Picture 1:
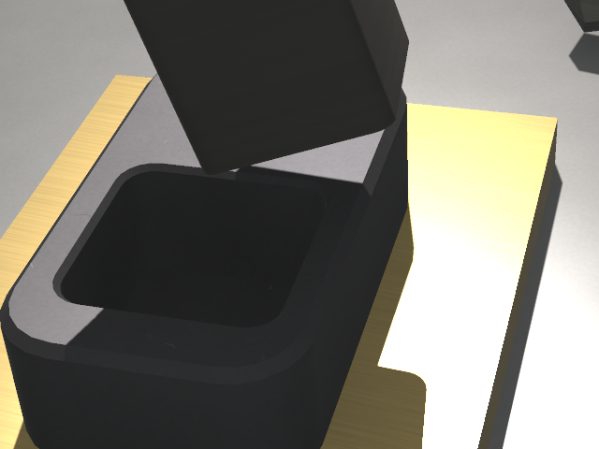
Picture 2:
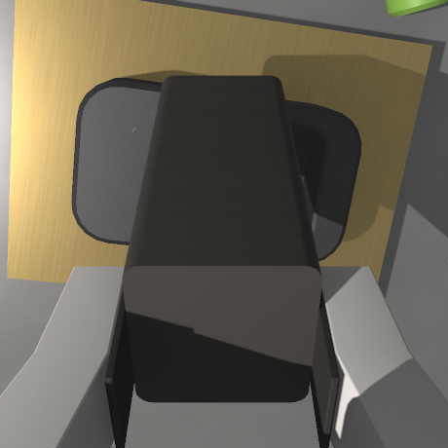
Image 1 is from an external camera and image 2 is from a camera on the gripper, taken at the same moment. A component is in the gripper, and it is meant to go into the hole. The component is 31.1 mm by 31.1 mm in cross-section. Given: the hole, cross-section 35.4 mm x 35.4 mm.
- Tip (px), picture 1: (308, 103)
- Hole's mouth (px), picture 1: (196, 238)
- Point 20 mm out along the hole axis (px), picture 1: (182, 133)
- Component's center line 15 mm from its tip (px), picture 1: (274, 19)
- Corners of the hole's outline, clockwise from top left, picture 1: (131, 163), (333, 186), (272, 327), (48, 295)
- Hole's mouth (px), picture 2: (263, 182)
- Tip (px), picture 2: (222, 132)
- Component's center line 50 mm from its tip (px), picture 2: (222, 236)
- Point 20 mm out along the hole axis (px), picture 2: (273, 196)
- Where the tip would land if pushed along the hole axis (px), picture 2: (217, 125)
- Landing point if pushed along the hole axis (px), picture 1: (314, 190)
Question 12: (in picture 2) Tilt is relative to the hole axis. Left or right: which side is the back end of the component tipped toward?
Left
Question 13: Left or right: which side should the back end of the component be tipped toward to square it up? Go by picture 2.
Right
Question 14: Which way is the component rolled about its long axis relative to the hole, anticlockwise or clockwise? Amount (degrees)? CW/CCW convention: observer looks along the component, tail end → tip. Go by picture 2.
Anticlockwise, 8.6°
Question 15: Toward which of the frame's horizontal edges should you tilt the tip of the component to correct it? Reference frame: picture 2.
Toward the bottom edge
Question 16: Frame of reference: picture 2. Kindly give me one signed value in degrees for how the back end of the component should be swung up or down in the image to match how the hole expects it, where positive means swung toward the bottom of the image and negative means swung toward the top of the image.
-18.0°
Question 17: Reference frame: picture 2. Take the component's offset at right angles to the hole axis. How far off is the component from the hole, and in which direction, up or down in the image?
17.1 mm up
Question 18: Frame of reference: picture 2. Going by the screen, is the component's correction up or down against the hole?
The correction is down on the screen.
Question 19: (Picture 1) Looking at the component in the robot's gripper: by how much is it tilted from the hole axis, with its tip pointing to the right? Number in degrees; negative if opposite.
16.7
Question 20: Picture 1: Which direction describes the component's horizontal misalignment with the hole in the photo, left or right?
Right
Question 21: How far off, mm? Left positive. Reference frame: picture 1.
-19.6 mm
